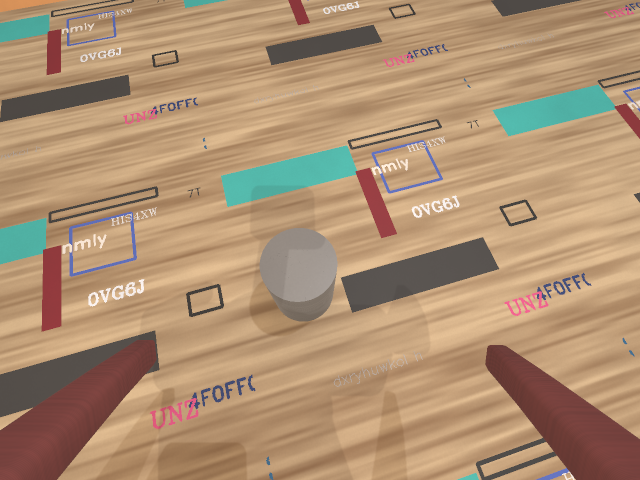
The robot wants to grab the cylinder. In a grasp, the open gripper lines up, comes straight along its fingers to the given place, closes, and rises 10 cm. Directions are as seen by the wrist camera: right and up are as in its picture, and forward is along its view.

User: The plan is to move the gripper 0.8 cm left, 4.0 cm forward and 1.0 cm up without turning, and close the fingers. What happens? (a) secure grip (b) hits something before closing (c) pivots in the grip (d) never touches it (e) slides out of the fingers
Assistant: e

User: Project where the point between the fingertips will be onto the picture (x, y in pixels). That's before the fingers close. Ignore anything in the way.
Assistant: [300, 295]

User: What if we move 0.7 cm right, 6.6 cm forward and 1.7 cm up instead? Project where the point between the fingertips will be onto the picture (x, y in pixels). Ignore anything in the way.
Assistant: [333, 273]

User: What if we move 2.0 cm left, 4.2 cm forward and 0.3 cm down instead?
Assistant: [272, 327]
